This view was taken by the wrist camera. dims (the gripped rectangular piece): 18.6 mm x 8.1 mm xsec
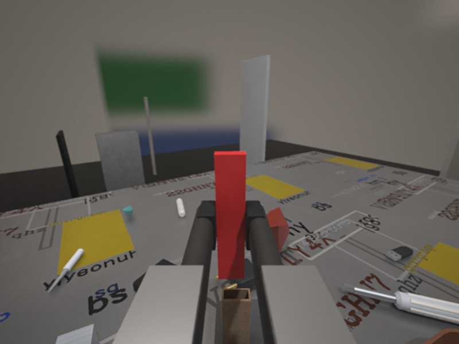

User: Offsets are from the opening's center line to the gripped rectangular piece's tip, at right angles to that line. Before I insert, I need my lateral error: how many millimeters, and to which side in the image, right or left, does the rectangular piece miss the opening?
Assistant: 3.8 mm, left
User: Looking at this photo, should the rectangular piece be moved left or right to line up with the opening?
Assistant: It should be moved right.
